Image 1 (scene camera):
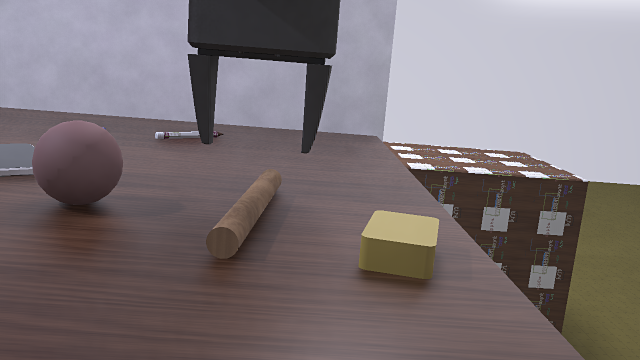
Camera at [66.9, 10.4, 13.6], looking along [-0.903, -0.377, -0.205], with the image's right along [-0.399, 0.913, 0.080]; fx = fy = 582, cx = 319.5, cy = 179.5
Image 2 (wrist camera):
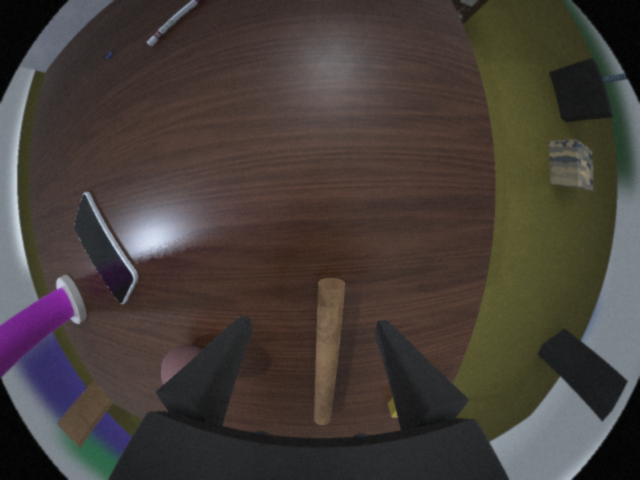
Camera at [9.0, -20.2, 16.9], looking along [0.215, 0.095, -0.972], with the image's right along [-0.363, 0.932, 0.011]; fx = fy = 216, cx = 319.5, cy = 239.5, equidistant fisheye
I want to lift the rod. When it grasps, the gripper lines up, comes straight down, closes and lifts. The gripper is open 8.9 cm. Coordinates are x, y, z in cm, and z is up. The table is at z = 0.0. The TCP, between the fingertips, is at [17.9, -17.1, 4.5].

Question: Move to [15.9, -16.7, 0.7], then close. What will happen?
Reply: It's held firmly, and lifts cleanly.

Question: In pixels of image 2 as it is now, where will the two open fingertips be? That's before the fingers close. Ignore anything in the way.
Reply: [273, 282] and [378, 284]

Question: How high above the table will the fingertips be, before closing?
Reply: 0.7 cm
